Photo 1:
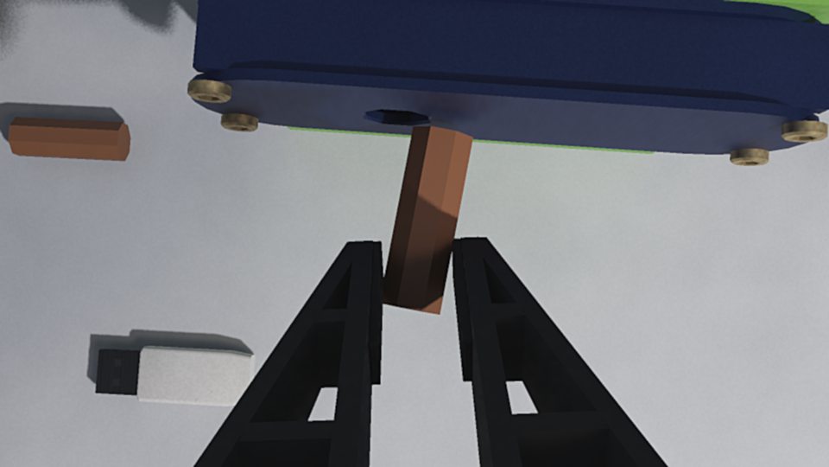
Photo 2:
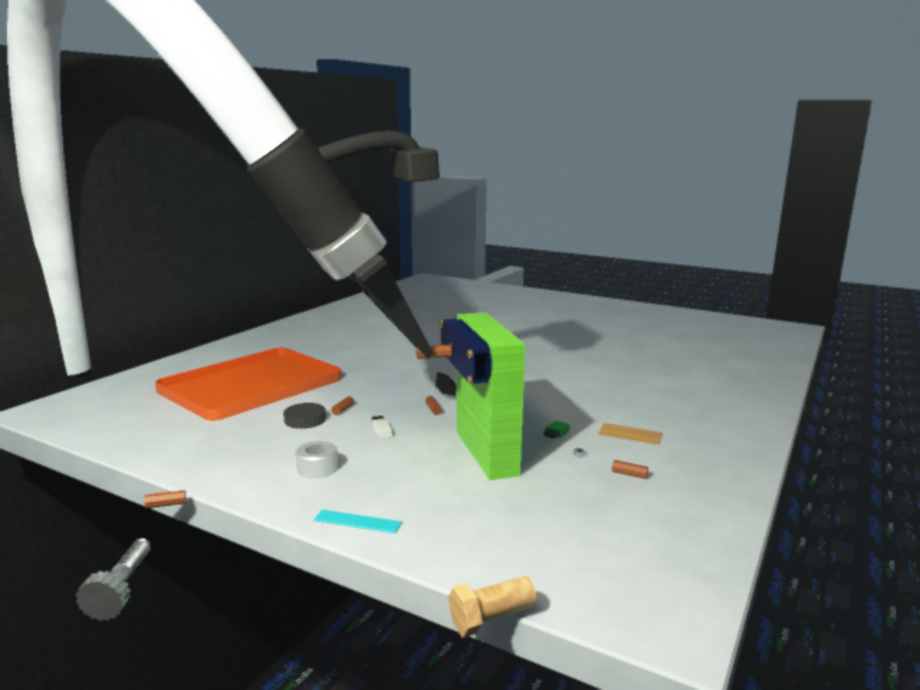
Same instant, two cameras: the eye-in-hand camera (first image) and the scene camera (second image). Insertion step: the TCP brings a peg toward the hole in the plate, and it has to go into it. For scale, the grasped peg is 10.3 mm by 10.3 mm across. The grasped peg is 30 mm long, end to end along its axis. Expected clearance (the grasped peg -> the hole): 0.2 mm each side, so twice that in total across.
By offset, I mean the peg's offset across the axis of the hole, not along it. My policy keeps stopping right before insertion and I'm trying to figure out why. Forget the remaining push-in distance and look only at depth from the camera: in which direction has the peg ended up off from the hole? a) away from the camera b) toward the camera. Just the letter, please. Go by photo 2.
b

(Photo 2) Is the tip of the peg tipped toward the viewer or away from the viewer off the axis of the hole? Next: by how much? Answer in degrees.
7° toward

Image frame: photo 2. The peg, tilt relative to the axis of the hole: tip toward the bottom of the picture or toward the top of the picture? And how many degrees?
1° down
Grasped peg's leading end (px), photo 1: [442, 134]
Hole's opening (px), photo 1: [396, 117]
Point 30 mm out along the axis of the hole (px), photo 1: [383, 294]
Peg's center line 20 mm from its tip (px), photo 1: [420, 249]
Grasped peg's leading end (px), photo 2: [450, 350]
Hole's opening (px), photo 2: [450, 346]
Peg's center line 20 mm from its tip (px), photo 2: [428, 352]
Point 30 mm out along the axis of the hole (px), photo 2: [417, 349]
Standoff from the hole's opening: 2.1 mm
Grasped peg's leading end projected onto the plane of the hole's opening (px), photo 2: [452, 350]
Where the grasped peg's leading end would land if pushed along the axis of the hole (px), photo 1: [443, 122]

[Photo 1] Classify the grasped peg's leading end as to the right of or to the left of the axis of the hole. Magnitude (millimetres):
8.0 mm right

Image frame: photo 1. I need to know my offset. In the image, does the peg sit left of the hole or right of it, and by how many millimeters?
Right of it, 8.0 mm
